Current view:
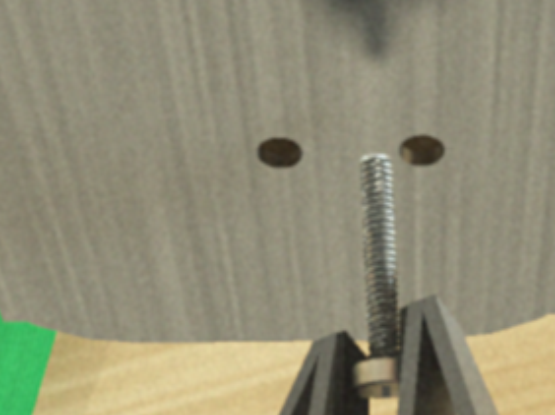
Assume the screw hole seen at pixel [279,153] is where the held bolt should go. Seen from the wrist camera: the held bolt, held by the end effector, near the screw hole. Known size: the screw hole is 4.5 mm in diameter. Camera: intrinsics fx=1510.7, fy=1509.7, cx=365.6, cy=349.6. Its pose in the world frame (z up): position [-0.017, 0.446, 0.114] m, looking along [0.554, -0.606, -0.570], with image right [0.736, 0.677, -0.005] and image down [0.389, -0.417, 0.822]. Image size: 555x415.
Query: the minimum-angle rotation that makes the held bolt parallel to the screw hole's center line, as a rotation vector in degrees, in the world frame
[-12, -14, 0]

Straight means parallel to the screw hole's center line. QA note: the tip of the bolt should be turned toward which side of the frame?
Right

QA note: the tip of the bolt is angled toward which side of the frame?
Left

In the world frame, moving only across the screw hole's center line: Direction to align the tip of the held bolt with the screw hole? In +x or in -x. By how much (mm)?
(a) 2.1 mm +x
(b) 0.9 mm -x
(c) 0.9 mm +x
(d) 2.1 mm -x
d

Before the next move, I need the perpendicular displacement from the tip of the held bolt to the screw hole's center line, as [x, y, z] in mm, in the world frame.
[-2.1, -11.5, 0.0]

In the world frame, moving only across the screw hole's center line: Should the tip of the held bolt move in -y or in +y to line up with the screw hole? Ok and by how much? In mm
-y, 11.5 mm

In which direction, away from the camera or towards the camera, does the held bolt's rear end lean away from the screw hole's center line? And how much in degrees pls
away, 18°

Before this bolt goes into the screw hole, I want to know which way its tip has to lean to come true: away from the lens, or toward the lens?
Away from the lens

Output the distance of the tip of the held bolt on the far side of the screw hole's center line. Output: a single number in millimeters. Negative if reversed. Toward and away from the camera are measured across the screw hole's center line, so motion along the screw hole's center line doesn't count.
-7.4

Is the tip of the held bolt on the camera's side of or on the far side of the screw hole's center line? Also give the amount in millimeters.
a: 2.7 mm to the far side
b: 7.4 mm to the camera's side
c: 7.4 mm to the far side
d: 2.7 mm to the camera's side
b
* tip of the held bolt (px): (375, 160)
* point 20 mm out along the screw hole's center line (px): (271, 318)
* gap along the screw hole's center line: 7.2 mm
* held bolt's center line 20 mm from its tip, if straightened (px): (375, 339)
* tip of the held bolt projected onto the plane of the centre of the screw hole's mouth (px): (375, 102)
